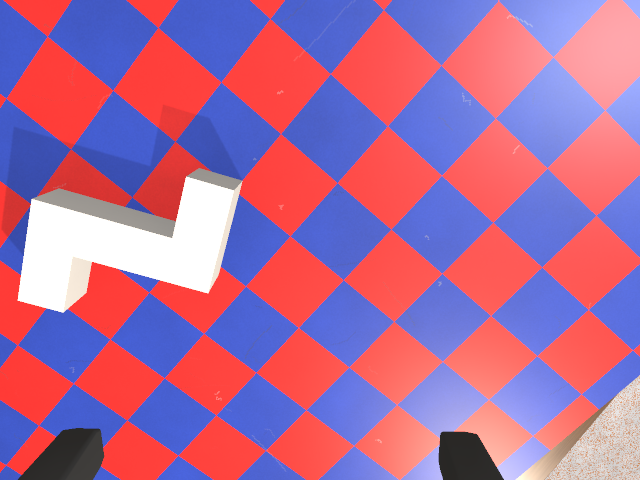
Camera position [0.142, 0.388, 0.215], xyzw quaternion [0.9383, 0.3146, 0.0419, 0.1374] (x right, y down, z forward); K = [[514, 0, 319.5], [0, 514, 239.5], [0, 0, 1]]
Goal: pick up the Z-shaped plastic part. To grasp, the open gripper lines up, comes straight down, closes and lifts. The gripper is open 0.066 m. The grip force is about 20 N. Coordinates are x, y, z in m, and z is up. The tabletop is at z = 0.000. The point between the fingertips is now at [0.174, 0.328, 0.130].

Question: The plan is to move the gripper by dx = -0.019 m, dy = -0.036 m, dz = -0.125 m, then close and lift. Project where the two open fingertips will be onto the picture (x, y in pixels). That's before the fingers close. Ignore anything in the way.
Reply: [141, 287] and [291, 288]

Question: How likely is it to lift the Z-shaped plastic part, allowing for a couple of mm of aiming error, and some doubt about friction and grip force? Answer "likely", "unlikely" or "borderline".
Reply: unlikely

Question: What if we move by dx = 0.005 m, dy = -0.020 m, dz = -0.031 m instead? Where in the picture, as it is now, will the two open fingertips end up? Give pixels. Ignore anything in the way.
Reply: [128, 427] and [378, 429]

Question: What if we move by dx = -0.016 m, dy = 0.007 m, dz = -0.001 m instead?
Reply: [50, 369] and [397, 372]
